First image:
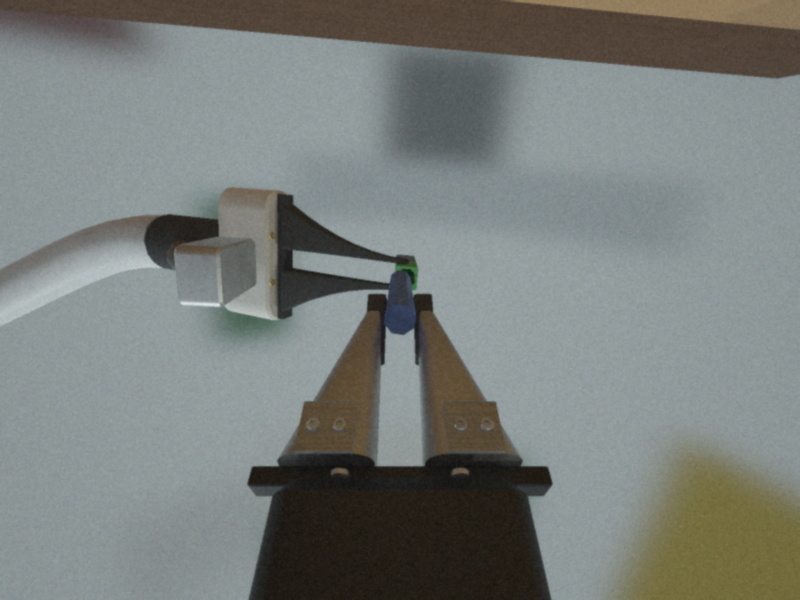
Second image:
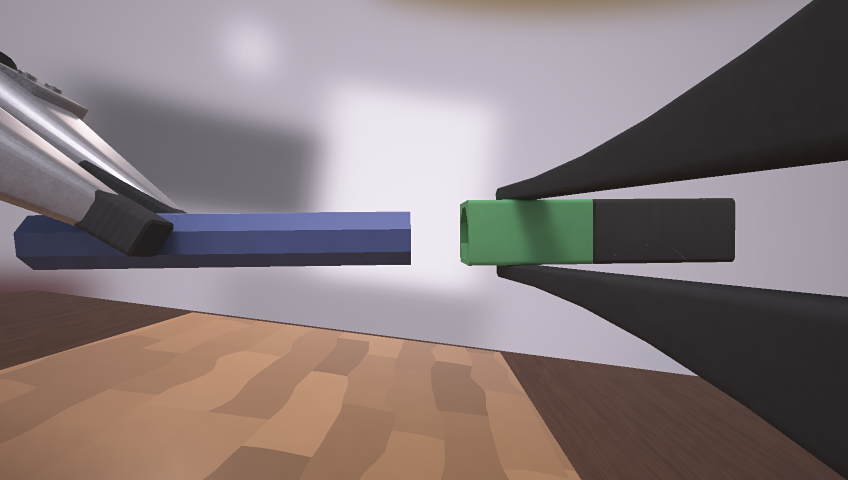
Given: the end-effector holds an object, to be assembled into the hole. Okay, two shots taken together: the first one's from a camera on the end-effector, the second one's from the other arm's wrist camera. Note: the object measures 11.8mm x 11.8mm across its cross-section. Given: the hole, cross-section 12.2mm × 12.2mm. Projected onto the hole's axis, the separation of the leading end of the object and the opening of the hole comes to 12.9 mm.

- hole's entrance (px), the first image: x=405, y=278
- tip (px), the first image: x=400, y=280
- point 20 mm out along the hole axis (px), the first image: x=406, y=284
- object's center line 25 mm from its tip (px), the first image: x=400, y=288
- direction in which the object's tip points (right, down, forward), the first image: [0.00, -0.24, 0.97]
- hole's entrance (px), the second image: x=464, y=232
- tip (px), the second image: x=410, y=237
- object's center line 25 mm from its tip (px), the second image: x=300, y=238
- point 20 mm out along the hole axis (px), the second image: x=380, y=233
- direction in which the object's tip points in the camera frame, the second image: [1.00, -0.01, 0.04]
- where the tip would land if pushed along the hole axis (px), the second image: x=466, y=236
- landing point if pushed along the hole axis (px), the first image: x=400, y=276

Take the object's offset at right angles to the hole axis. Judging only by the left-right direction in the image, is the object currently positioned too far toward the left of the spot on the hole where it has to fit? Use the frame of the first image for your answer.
Yes

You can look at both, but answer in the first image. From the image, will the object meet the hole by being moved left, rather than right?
No

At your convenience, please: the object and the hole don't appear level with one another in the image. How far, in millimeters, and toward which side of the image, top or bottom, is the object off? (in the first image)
Toward the top, 1.2 mm

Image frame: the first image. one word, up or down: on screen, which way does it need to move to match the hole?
down
